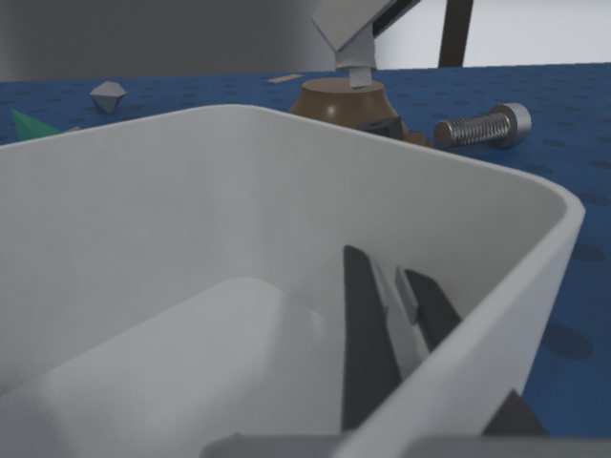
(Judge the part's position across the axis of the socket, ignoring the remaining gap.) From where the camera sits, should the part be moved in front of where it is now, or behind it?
behind

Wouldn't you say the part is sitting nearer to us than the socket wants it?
Yes

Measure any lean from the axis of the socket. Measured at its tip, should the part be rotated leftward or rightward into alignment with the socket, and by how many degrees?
Rightward, 4.6°

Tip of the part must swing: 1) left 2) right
2

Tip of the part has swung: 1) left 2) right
1

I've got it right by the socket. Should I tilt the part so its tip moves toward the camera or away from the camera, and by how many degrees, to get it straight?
Tip away from the camera, 14.7°

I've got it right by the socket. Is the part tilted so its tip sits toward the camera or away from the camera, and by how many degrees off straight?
Tip toward the camera, 14.7°

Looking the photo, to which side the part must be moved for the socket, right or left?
Right
